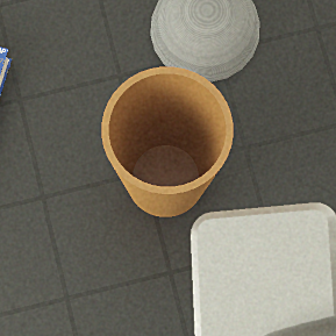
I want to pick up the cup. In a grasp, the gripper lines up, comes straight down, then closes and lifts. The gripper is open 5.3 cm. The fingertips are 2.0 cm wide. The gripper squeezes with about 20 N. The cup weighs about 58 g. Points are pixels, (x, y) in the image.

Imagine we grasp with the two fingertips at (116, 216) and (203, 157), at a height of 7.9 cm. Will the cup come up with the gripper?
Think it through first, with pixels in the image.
Way in: a finger hits the cup at (216, 159).
Answer: No.
